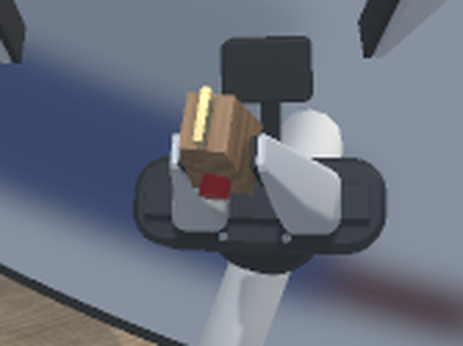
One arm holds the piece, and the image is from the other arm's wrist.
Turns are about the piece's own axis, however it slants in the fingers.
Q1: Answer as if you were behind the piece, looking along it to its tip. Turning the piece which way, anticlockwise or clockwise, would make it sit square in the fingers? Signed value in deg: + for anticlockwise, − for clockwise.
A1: -5
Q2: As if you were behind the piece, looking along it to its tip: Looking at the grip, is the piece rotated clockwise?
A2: no
